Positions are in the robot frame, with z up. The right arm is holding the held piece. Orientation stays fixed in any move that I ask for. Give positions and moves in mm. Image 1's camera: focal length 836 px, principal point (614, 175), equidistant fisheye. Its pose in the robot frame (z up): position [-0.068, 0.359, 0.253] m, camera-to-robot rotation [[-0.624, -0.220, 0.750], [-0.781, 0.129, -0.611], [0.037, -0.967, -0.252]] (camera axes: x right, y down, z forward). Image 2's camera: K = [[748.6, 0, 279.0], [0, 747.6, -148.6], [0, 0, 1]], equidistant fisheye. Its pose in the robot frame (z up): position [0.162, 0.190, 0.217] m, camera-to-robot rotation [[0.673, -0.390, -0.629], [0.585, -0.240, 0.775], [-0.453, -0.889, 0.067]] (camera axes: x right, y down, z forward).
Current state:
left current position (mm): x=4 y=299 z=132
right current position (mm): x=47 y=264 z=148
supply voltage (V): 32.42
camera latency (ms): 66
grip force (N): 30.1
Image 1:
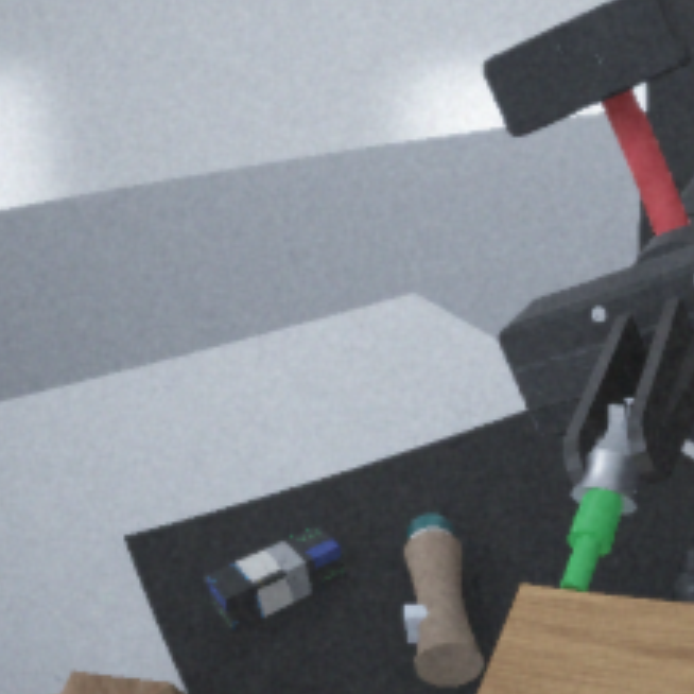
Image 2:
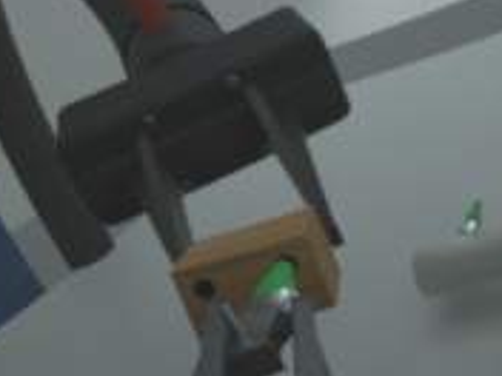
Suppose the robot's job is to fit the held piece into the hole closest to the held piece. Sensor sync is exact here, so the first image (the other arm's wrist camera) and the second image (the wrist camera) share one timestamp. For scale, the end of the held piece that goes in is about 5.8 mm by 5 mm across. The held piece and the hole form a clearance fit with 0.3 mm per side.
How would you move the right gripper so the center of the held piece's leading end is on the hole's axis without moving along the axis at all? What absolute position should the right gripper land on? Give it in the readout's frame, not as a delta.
x=47 y=264 z=148
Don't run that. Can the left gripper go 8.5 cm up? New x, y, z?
x=4 y=299 z=217
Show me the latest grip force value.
30.1 N
